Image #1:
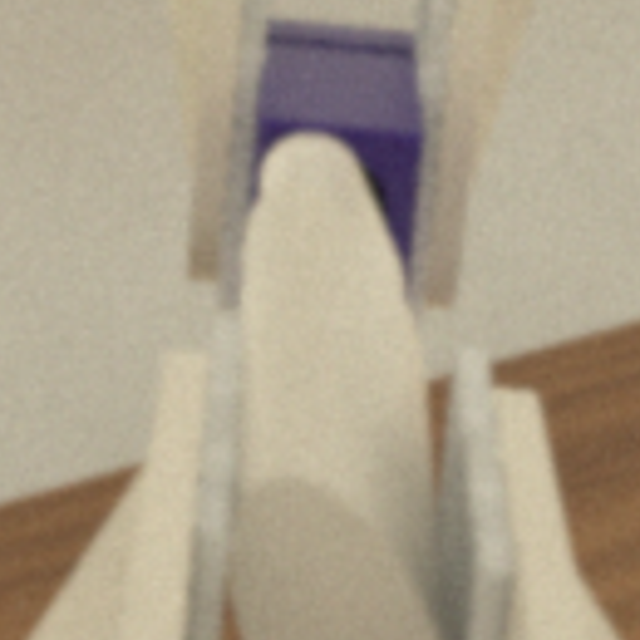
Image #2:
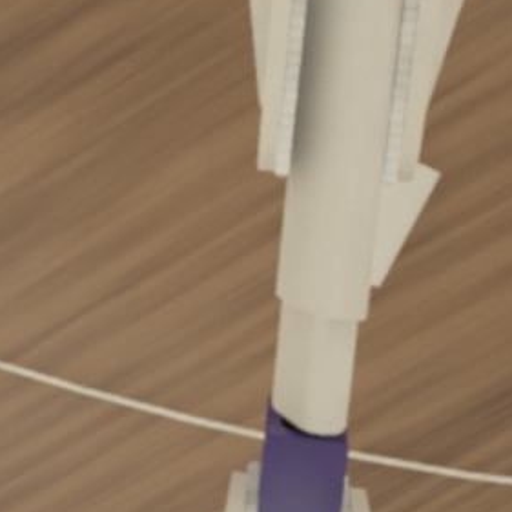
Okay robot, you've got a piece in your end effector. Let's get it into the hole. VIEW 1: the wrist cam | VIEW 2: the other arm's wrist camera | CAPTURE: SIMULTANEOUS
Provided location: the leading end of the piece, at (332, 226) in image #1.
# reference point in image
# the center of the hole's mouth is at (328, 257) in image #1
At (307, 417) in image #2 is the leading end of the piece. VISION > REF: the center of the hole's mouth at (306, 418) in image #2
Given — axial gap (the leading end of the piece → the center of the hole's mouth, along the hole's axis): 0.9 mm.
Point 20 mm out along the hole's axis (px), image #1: (328, 383)
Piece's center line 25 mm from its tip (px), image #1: (335, 385)
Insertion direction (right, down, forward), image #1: [0.19, -0.24, 0.95]
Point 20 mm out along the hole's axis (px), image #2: (323, 271)
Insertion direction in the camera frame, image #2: [-0.06, 0.98, 0.20]
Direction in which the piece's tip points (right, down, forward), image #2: [-0.06, 0.98, 0.20]
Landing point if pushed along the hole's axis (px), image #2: (306, 423)
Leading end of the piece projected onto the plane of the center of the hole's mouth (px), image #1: (332, 221)

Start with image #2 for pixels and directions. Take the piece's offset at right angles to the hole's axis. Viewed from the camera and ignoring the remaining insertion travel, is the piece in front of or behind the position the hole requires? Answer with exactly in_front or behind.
in_front

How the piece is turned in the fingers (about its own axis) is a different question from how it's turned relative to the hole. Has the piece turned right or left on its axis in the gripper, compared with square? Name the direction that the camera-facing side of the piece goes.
Right

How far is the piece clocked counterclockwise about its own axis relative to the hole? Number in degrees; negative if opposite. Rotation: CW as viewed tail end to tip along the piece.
27

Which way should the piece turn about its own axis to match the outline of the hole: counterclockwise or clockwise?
Clockwise
